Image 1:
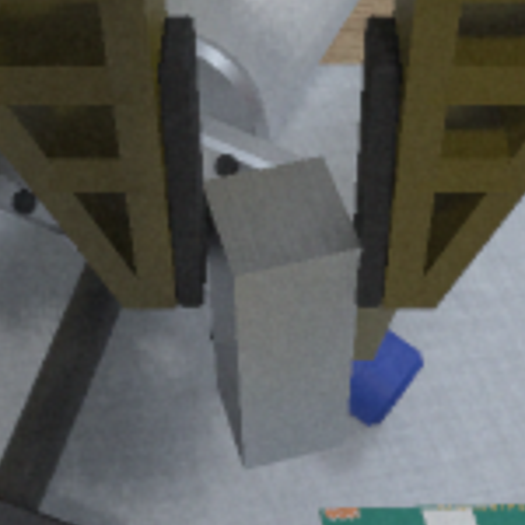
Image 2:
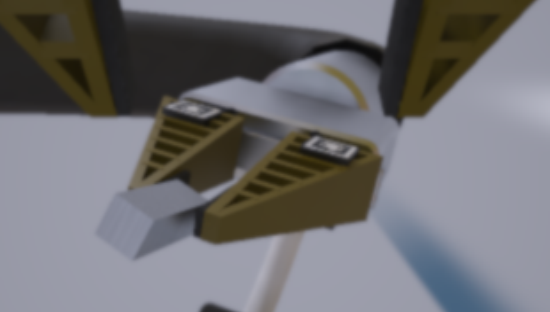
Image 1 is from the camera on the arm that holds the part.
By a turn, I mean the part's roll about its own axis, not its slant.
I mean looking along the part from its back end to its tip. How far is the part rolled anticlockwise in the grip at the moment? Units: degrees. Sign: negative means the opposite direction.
+16.2

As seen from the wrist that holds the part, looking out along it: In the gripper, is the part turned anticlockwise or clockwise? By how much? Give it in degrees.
Anticlockwise, 16.2 deg

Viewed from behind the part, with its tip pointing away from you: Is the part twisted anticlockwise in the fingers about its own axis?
Yes

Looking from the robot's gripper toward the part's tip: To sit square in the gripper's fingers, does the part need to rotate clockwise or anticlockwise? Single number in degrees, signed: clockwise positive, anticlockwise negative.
+16.2
